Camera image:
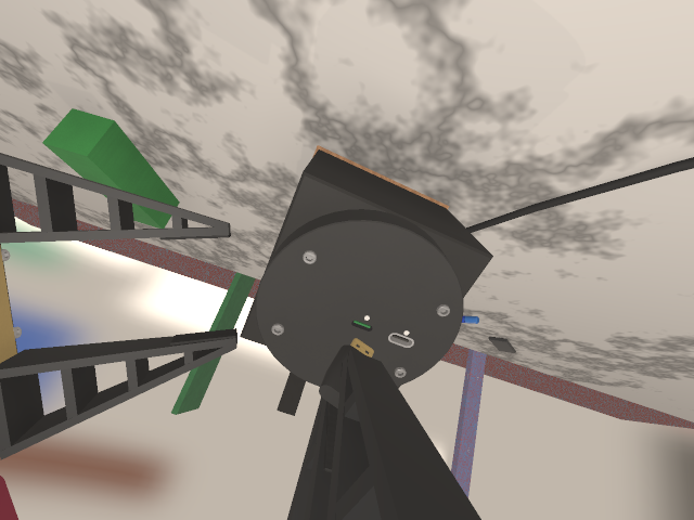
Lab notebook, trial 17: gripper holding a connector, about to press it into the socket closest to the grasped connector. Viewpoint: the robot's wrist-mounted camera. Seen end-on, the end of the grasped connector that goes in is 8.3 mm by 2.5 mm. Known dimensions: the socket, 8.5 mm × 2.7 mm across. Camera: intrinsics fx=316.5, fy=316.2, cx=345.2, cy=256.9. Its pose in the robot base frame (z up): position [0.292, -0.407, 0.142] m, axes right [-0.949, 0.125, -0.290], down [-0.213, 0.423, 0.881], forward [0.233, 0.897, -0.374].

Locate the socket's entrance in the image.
(362, 325)
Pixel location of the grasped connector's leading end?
(363, 345)
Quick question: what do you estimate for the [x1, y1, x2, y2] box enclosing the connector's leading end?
[353, 337, 374, 353]
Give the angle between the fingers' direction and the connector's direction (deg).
20 deg
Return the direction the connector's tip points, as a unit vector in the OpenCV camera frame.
[0.34, -0.34, 0.88]
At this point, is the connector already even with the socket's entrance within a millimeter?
no
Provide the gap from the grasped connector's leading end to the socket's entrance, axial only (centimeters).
1.00 cm
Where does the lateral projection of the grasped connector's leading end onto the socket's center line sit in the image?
(363, 343)
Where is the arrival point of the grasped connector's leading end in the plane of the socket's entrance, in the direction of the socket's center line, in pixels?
(362, 327)
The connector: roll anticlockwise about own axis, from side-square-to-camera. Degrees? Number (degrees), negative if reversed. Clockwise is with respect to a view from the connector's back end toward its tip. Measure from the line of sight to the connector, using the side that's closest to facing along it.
-8
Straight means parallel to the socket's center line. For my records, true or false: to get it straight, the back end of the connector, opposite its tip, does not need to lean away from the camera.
False
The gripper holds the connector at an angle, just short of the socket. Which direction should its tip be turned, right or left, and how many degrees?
Left, 19 degrees
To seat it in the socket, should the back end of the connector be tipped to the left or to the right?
right
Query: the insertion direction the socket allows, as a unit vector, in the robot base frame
[0.30, 0.63, -0.72]
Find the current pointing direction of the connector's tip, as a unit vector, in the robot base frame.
[-0.05, 0.68, -0.73]
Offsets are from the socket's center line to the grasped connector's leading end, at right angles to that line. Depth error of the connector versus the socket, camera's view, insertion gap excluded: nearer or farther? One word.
farther
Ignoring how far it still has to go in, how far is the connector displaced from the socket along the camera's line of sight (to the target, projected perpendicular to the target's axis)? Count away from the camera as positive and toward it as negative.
+0.8 mm
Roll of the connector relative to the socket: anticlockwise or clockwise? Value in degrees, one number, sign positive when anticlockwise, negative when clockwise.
-3
